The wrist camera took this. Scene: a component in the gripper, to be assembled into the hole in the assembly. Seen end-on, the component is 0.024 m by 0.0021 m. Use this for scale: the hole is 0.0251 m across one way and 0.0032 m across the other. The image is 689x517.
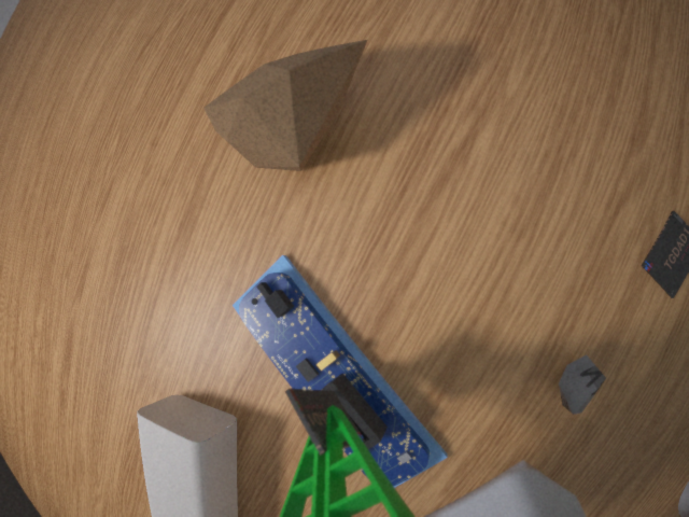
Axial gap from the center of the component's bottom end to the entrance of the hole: 5.4 mm
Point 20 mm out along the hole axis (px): (331, 440)
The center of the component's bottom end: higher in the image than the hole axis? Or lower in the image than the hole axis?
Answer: Higher
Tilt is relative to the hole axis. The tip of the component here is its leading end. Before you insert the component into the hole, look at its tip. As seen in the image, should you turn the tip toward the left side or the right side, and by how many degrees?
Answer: The left side, 9 degrees
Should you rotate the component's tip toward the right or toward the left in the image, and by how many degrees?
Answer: Toward the left, 9°
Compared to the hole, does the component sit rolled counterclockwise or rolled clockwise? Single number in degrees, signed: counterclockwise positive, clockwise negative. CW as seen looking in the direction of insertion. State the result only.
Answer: 1
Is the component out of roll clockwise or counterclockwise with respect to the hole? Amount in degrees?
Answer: Counterclockwise, 1°
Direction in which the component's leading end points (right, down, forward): [0.43, 0.34, 0.84]
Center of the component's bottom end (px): (347, 416)
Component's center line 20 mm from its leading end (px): (322, 419)
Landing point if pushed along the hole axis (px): (351, 411)
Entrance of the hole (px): (347, 418)
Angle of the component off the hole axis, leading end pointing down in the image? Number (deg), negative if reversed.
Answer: 19
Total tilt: 22°
